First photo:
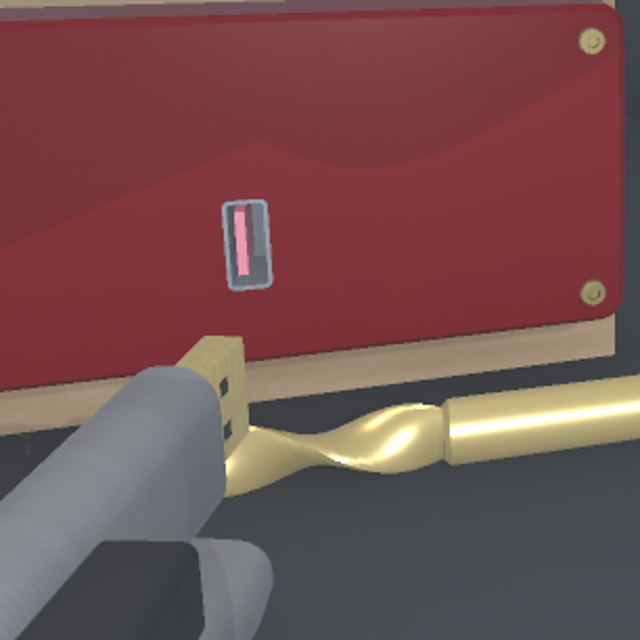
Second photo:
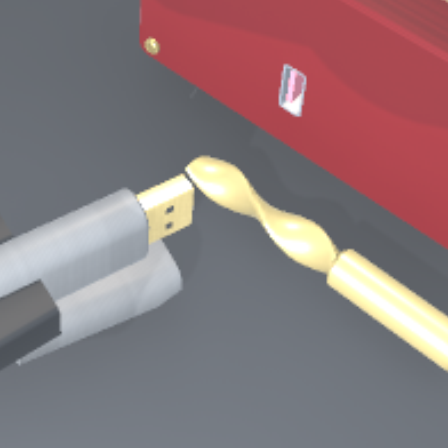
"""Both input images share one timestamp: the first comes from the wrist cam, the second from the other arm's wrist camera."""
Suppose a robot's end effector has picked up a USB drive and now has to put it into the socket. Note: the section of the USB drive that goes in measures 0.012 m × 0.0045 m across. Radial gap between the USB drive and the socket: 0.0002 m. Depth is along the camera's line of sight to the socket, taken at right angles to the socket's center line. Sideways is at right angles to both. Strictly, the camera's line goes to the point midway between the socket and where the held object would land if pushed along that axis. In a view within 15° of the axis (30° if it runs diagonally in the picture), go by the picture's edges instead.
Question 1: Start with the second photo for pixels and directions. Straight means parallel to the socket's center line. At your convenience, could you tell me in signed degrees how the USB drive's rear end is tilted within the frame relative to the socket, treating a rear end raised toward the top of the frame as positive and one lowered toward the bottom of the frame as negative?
+16°
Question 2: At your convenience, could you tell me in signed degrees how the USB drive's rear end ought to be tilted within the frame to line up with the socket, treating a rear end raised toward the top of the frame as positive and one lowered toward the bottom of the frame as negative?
-16°
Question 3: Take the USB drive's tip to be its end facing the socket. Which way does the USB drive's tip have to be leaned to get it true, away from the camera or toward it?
Away
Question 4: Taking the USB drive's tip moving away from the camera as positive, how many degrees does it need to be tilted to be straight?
8°
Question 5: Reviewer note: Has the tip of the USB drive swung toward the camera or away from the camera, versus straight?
The tip has swung 8° toward the camera.
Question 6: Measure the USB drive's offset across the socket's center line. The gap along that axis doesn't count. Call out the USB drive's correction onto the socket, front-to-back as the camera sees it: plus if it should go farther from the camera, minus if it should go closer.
-3 mm
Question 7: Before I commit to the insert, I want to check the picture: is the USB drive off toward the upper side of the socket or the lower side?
It's off toward the lower side in the picture.
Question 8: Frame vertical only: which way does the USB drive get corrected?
Toward the top
